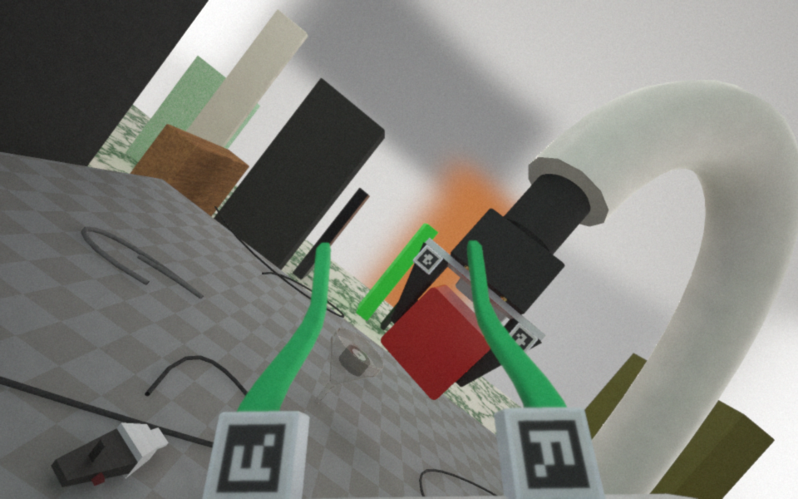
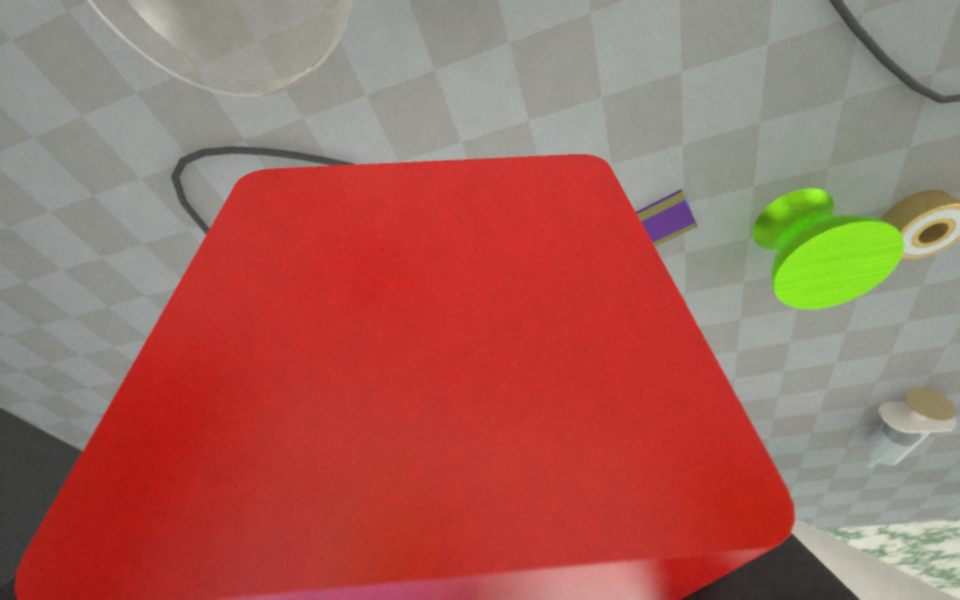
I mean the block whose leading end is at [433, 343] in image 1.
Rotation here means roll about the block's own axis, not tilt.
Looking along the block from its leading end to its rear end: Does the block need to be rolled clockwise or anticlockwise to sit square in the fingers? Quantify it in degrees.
anticlockwise, 5°
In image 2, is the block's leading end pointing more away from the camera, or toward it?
away
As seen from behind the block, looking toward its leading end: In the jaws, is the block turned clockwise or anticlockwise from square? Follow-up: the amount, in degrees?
anticlockwise, 5°
